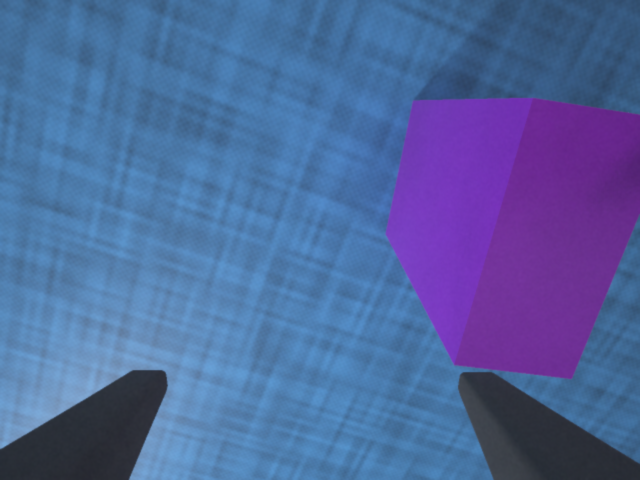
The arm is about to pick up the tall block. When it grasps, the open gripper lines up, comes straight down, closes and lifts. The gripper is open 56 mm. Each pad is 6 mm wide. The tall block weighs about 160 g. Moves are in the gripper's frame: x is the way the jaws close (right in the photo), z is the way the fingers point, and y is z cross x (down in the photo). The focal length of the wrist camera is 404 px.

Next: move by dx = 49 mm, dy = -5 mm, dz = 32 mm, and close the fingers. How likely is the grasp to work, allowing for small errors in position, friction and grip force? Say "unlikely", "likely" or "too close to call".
likely

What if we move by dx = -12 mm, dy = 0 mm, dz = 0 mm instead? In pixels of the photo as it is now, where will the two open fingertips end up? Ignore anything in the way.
(103, 379) and (396, 381)
